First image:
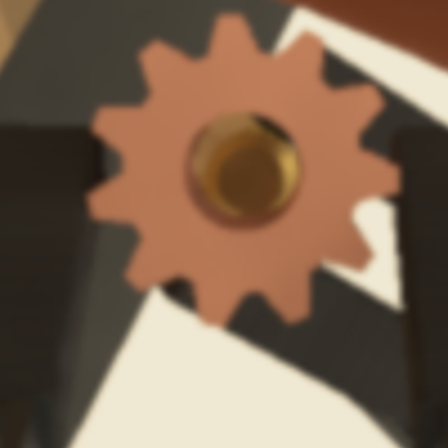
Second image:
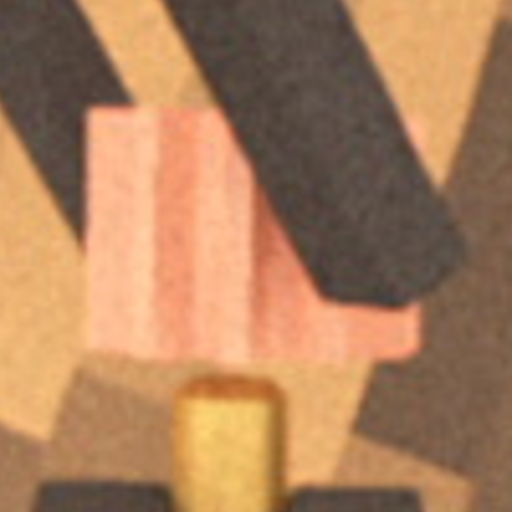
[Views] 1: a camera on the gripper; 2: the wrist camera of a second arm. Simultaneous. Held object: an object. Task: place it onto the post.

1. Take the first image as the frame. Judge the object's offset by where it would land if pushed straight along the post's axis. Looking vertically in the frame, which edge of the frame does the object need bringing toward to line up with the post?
The bottom edge
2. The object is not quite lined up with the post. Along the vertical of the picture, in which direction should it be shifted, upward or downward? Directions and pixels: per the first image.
Downward
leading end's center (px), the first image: (247, 162)
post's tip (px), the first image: (251, 180)
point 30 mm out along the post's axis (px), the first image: (243, 201)
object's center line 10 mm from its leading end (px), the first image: (245, 167)
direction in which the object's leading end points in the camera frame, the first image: [0.01, 0.09, 1.00]
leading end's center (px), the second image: (250, 347)
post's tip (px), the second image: (231, 378)
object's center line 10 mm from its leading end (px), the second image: (253, 217)
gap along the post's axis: 2.3 mm
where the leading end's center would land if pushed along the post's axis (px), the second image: (249, 377)
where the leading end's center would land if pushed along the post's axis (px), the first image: (248, 161)
